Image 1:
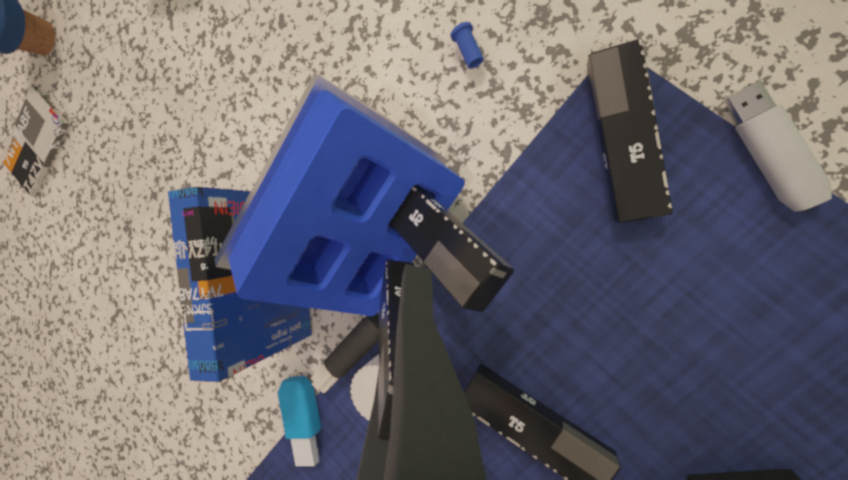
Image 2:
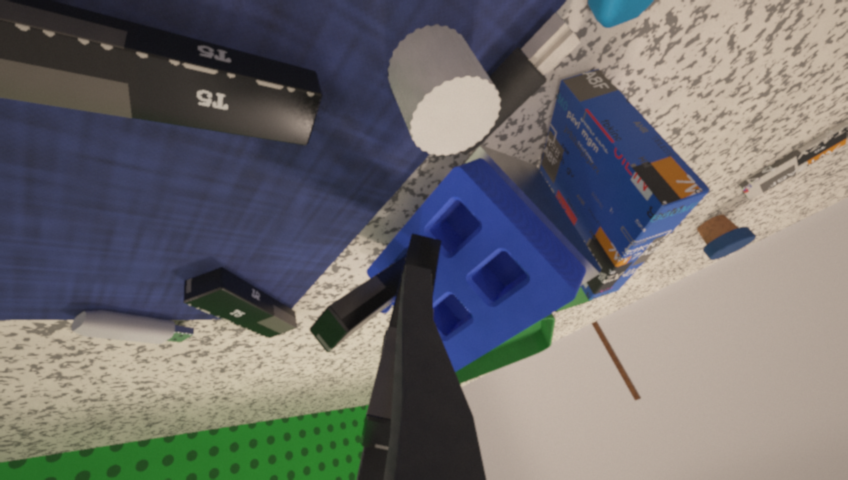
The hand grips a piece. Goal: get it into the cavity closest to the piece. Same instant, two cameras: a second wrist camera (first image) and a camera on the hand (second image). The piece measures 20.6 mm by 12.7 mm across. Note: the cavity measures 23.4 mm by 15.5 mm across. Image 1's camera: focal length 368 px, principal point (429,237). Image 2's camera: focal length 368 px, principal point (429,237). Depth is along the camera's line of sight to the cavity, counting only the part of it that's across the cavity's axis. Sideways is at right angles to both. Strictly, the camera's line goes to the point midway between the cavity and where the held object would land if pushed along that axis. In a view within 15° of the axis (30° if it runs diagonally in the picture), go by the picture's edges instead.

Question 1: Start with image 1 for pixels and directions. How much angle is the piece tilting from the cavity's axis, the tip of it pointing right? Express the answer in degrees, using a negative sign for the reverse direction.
14

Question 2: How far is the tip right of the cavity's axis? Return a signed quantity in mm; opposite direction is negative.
7.9

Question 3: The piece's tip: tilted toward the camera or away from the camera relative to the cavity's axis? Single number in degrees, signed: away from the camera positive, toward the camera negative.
26

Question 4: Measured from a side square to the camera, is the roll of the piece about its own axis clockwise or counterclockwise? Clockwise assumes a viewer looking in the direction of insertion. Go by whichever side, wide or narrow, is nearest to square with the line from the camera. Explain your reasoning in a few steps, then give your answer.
Across its tip, its midline runs from (384,279) to (408,282)
Square to the camera, that would run from (384,282) to (409,279)
So it's rolled about 14° clockwise
So: clockwise

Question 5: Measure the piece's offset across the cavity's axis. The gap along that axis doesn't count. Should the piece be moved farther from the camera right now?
Yes

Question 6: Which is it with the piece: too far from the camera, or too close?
Too close to the camera, 4.8 mm.

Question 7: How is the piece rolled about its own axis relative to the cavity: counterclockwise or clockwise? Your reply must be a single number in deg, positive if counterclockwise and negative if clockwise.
22
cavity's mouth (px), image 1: (372,276)
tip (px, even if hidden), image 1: (396,281)
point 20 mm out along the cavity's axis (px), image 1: (390,303)
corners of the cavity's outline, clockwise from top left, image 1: (372,253), (396,260), (372,297), (347,292)
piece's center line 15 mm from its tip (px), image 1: (398,297)
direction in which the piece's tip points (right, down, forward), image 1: [-0.12, -0.35, 0.93]
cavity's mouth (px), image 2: (451,228)
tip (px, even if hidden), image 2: (422,253)
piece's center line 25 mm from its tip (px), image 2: (413,298)
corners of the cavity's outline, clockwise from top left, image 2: (455,198), (479,225), (447,256), (425,231)
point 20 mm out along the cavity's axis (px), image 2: (428,243)
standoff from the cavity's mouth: 15.4 mm
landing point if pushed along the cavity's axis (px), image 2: (440,240)
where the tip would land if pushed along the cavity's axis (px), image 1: (382,261)

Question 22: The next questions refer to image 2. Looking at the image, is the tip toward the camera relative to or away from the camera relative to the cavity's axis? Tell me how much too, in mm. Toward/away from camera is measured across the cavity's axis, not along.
9.1 mm away

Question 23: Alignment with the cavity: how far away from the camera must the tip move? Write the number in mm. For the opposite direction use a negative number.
-9.1
